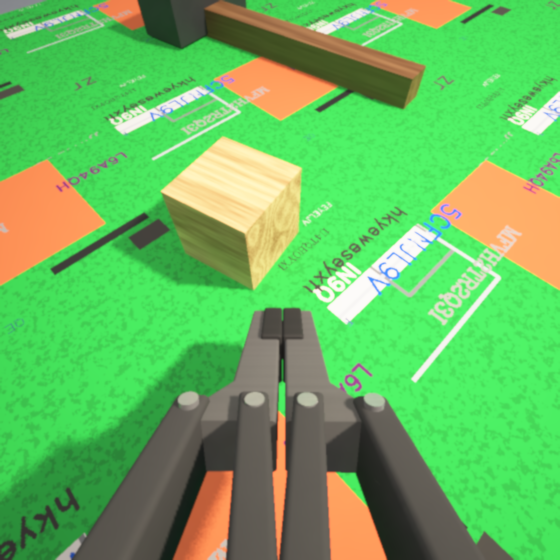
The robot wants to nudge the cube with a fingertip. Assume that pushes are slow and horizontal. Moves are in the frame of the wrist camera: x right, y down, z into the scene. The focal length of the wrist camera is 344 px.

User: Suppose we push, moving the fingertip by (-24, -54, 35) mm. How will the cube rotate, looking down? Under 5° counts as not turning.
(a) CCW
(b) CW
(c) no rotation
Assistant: b
